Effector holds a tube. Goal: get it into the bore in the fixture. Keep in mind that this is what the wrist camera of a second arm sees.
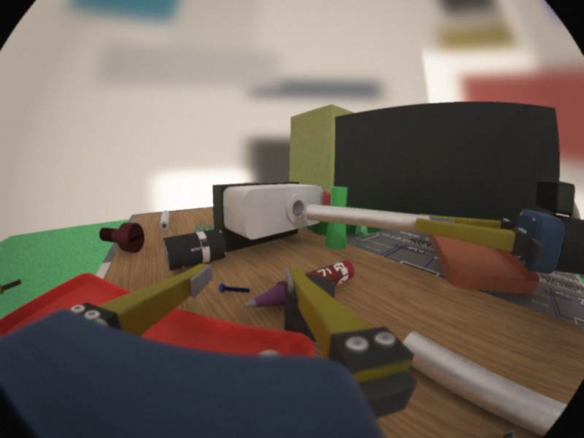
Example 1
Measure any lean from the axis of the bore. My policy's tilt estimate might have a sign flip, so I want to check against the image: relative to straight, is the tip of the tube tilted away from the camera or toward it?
The tip is tilted toward the camera.

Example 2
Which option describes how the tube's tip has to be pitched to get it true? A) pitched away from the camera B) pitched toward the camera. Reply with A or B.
A

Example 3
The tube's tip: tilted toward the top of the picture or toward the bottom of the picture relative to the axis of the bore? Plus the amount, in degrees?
Down, 4.8 degrees
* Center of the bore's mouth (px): (298, 208)
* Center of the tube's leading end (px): (309, 212)
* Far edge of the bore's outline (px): (303, 209)
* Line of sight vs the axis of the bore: 47.8 degrees
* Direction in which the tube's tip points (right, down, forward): [-0.89, -0.10, 0.44]
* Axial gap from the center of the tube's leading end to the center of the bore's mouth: 18 mm
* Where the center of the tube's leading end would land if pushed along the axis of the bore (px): (297, 209)
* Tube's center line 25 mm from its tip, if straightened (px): (328, 215)
